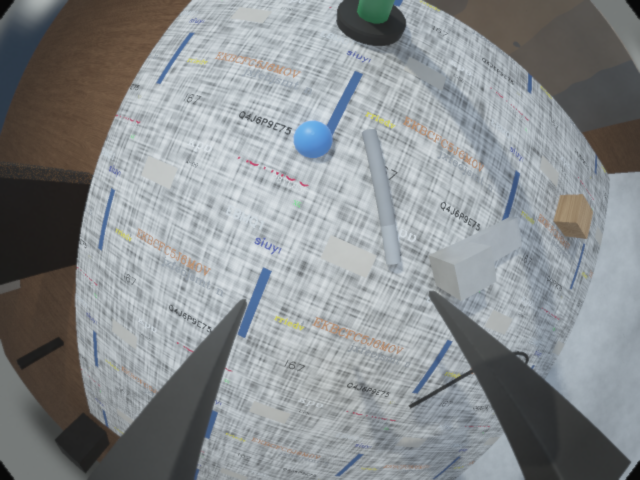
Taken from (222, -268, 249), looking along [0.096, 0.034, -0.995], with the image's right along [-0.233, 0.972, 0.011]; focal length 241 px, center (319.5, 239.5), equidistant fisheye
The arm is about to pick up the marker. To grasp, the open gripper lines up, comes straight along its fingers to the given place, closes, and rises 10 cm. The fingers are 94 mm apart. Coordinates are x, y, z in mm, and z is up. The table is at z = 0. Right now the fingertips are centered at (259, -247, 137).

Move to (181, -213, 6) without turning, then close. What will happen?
It's held firmly, and lifts cleanly.
